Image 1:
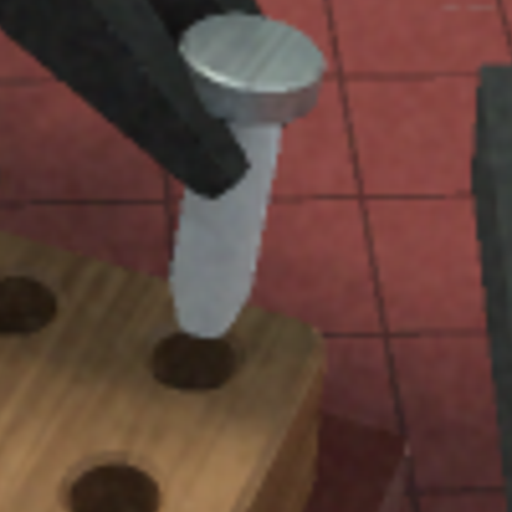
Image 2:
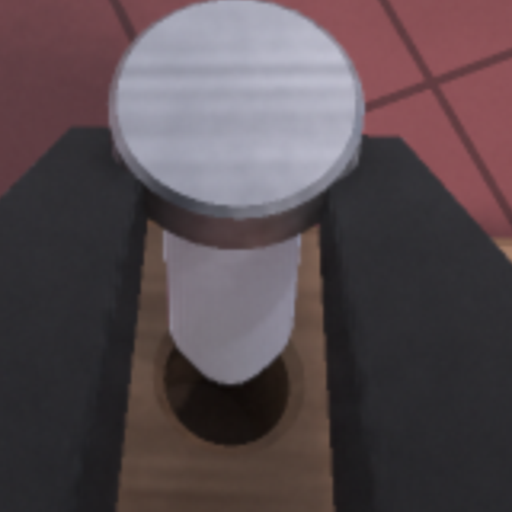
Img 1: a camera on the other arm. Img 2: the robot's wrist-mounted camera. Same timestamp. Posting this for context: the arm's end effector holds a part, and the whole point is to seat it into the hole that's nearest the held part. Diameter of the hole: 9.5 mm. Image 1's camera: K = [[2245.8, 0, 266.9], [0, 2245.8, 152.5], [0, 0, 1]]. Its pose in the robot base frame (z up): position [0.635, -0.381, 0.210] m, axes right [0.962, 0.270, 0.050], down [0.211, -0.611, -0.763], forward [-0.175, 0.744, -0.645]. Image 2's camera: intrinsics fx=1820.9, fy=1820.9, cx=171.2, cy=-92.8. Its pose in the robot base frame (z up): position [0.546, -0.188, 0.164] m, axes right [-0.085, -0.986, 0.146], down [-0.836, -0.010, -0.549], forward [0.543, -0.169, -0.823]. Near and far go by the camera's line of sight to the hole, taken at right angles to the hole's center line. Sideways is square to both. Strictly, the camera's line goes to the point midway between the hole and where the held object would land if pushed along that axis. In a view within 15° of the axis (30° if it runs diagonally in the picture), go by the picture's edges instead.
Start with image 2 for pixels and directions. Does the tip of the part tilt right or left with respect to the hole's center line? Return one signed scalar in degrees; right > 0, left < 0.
10
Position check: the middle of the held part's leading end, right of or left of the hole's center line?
Left
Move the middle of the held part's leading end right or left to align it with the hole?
Right
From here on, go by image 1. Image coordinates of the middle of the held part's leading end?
(203, 321)
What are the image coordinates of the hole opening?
(193, 354)
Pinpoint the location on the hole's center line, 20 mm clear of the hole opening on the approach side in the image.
(199, 217)
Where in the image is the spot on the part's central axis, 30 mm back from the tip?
(246, 85)
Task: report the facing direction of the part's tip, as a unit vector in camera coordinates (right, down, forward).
[-0.16, 0.83, 0.53]
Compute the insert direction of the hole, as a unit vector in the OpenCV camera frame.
[-0.05, 0.76, 0.64]
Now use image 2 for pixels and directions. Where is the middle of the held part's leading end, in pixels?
(229, 346)
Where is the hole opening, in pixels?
(229, 377)
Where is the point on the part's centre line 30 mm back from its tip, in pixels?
(235, 137)
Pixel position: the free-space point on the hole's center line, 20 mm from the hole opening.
(282, 274)
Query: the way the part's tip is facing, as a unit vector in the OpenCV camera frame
[0.01, 0.60, 0.80]
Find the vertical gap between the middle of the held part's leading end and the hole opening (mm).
4.6 mm
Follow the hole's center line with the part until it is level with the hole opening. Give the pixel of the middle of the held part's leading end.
(219, 367)
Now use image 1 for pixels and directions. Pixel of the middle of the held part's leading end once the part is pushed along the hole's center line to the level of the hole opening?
(202, 351)
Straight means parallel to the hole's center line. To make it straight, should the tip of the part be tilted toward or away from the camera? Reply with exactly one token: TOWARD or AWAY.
AWAY
